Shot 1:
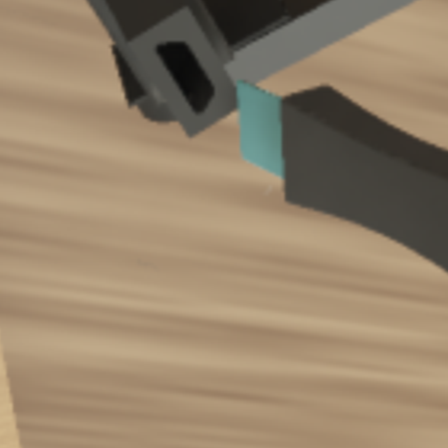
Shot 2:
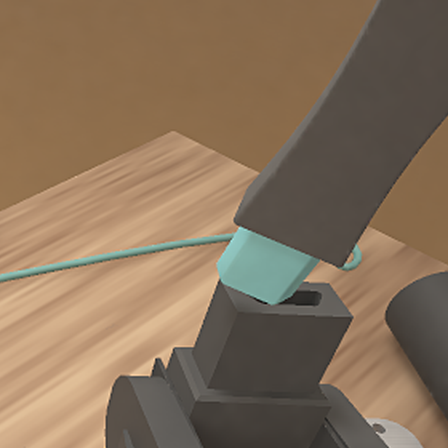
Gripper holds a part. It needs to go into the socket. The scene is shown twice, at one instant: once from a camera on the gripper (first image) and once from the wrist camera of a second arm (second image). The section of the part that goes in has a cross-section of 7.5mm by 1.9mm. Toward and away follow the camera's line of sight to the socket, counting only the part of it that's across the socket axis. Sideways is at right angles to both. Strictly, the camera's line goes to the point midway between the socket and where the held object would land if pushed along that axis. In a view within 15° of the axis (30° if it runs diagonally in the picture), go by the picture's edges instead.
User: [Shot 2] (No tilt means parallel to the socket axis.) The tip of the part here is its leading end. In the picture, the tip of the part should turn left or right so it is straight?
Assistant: right
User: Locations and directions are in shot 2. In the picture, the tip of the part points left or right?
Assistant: left
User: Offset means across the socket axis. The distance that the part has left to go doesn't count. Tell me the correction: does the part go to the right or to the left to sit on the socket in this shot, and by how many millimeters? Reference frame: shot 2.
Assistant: To the right, 3.3 millimeters
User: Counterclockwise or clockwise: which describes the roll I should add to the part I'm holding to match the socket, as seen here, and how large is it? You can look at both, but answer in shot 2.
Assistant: Counterclockwise, 28°.
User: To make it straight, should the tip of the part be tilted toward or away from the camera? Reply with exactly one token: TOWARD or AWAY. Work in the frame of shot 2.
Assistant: TOWARD
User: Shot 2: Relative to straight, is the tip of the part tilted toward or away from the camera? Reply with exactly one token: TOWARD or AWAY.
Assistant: AWAY
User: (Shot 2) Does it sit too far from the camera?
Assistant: No.
